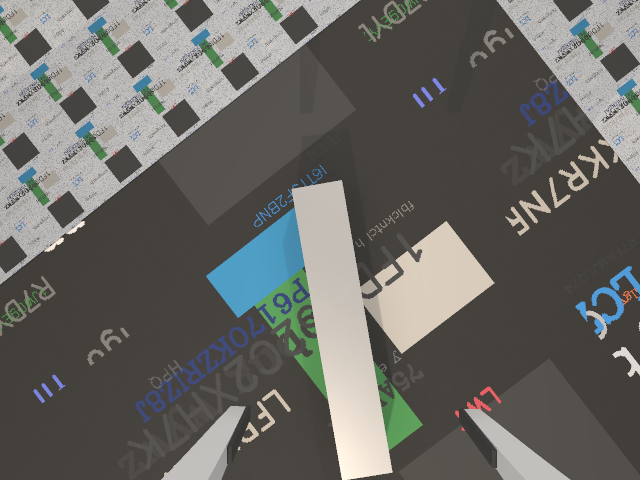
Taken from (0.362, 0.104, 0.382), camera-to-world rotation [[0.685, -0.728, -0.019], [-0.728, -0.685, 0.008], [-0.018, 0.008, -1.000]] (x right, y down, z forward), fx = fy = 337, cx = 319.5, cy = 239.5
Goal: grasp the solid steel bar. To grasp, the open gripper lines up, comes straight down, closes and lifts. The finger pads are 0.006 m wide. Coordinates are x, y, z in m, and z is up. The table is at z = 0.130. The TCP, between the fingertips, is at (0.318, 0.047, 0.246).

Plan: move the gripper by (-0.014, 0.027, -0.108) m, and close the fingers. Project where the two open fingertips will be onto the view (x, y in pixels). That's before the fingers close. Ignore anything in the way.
(243, 323) and (359, 324)

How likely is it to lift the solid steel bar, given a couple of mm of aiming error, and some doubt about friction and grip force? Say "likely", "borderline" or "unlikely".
unlikely
